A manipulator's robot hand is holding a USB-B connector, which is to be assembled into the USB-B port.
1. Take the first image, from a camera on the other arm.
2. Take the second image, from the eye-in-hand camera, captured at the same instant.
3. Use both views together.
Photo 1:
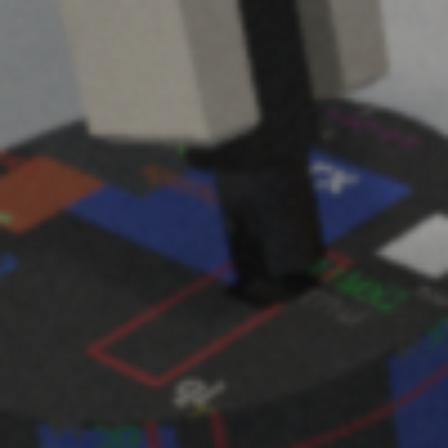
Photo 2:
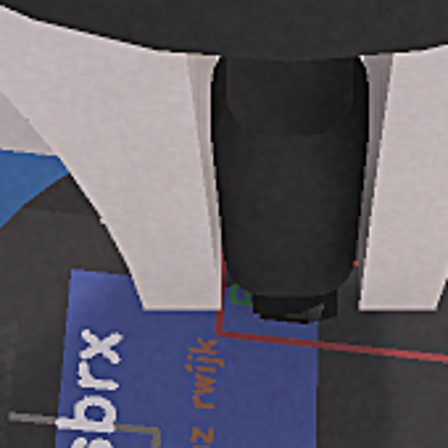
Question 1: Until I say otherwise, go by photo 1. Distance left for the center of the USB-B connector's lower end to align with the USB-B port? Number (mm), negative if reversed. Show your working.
Tip at (276, 267), USB-B port at (270, 285)
Gap along the axis ≈ 1.6 mm
Pushed straight in, it lands at (278, 280)
Its miss has a component of 9.5 px right
Scale that way ≈ 9.68 px/mm
Offset = 9.5 / 9.68 = 1.0 mm
Final answer: 1.0
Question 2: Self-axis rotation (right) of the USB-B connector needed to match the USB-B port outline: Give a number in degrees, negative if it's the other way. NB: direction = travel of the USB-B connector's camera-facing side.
-3
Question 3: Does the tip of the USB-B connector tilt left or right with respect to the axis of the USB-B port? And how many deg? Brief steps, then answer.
Tip at (276, 267)
10 mm back along its center line: (259, 175)
If it were straight, that would be at (264, 184)
The difference has a component of 3.8 px left
At about 9.82 px/mm, that's 3.8 / 9.82 = 0.4 mm
Its tail end leans asin(0.4 / 10) = 2° that way, so its tip points right
Final answer: right, 2°
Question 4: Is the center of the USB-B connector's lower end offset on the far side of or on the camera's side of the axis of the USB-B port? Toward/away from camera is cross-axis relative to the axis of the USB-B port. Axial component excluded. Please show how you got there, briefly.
Photo 1: tip at (276, 267), USB-B port at (270, 285)
Photo 2: tip at (289, 276), USB-B port at (298, 287)
Let g be the gap along the axis, d the offset away from photo 1's camera, and s the offset to the right in photo 1
s ≈ 1.0 mm
In photo 1 it looks 1.7 mm out along the axis: 0.85 g + 0.53 d = 1.7
In photo 2 it looks 0.8 mm out along the axis: 0.56 g - 0.74 d + 0.36 s = 0.8
Solving: g = 1.6 mm, d = 0.6 mm
Final answer: far side
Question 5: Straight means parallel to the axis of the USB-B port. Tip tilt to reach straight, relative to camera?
17° away from the camera.
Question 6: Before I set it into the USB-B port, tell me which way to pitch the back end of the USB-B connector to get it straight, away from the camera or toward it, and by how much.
Toward the camera by 17°
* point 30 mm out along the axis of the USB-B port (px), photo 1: (231, 29)
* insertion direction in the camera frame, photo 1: [0.06, 0.88, 0.48]
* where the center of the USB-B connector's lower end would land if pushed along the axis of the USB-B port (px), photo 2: (287, 285)
